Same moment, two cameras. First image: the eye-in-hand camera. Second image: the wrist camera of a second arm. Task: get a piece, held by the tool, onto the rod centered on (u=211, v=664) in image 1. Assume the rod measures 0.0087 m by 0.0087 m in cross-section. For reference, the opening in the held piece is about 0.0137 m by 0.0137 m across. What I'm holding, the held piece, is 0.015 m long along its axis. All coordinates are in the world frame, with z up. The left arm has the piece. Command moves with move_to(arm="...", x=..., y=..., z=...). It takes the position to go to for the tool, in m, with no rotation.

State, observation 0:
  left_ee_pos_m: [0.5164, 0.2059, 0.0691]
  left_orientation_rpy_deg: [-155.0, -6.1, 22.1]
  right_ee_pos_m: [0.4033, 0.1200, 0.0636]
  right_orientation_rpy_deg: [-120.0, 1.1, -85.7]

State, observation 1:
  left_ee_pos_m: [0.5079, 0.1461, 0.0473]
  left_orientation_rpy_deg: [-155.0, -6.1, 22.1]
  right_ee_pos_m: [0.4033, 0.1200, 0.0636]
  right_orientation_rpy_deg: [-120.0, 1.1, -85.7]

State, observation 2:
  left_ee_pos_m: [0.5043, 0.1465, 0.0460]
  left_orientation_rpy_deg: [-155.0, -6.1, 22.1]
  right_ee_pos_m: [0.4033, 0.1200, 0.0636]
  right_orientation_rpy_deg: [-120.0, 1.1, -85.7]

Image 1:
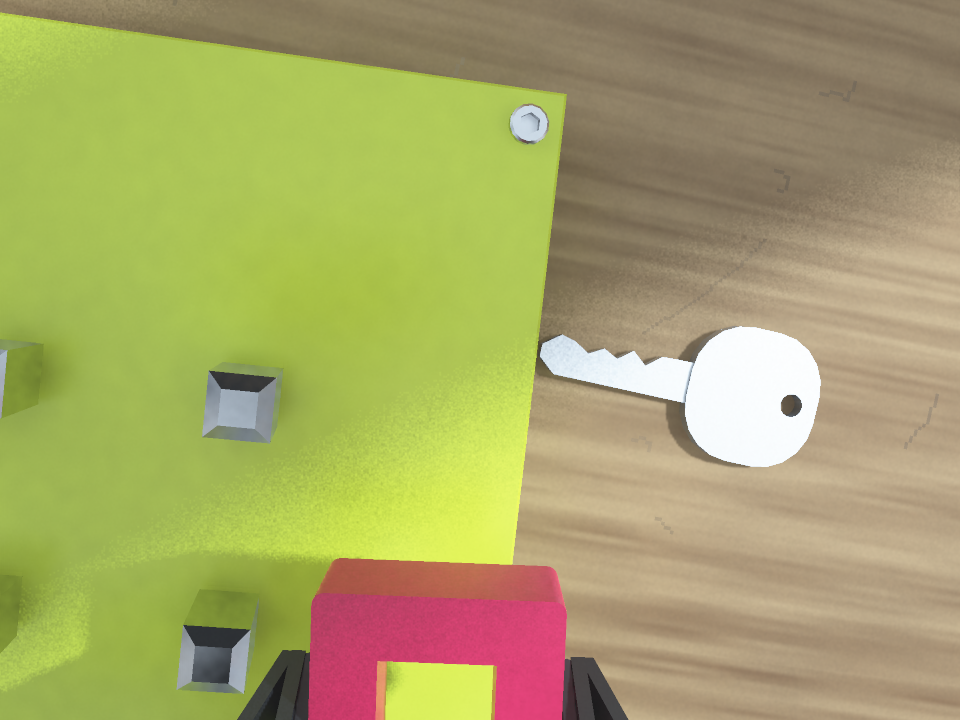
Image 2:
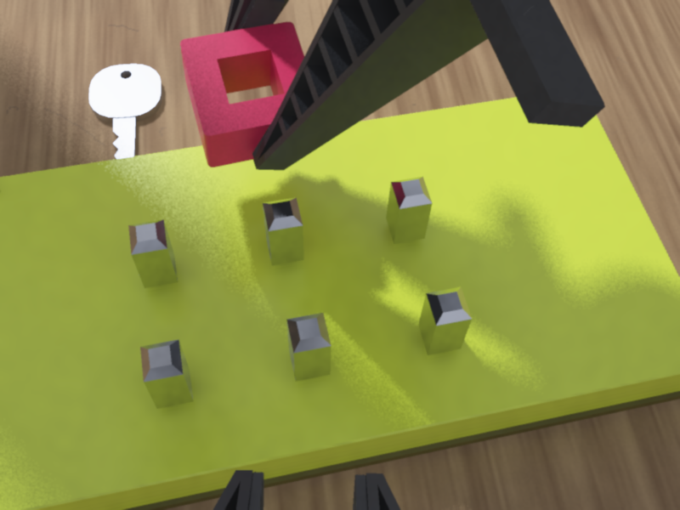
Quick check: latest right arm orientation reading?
[-120.0, 1.1, -85.7]
